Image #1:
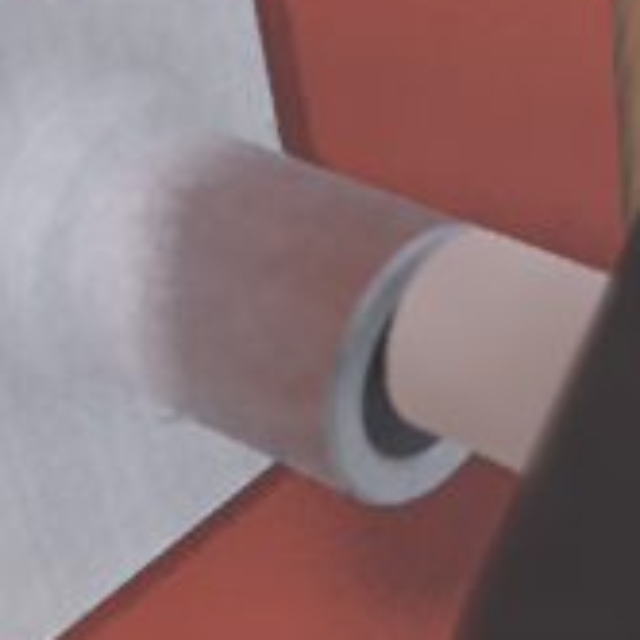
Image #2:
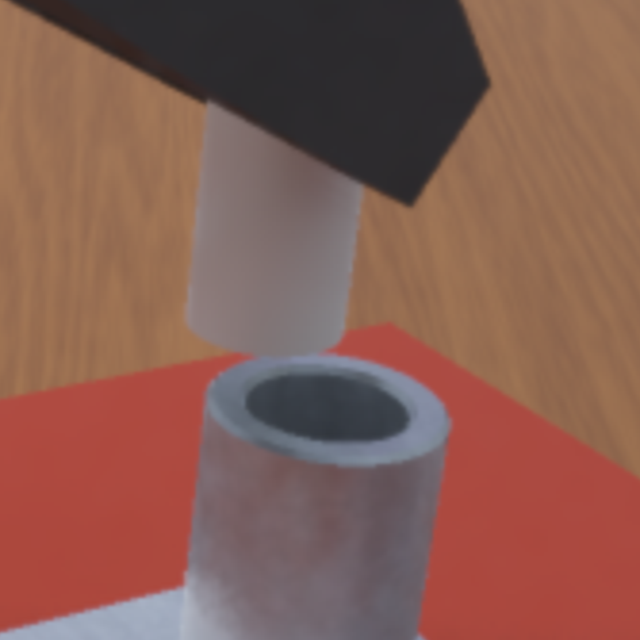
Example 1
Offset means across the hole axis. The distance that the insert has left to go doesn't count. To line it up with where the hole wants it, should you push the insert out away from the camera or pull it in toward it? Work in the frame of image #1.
Push out
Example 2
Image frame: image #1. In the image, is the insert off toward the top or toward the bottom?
Top
